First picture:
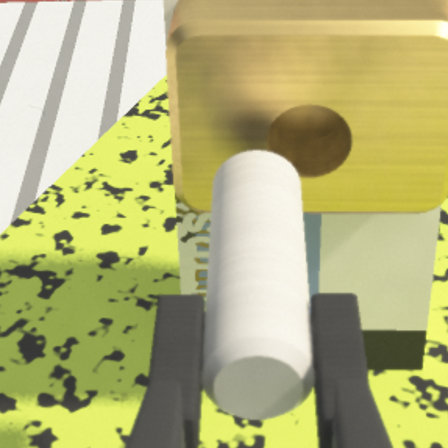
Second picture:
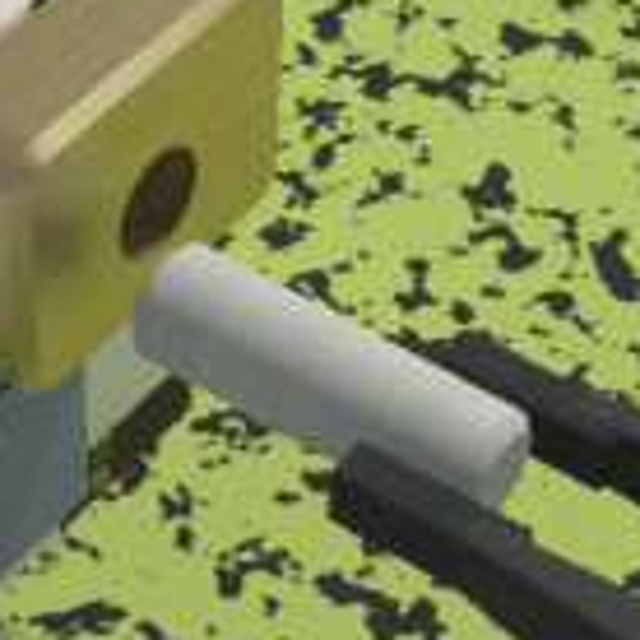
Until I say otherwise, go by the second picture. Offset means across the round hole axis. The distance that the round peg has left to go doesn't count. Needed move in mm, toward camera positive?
-3.5 mm
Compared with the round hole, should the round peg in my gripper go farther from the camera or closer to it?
It should go farther from the camera.
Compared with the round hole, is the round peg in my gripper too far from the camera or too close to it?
It's too close to the camera.
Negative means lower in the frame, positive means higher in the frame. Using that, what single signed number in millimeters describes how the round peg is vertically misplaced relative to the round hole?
-9.8 mm
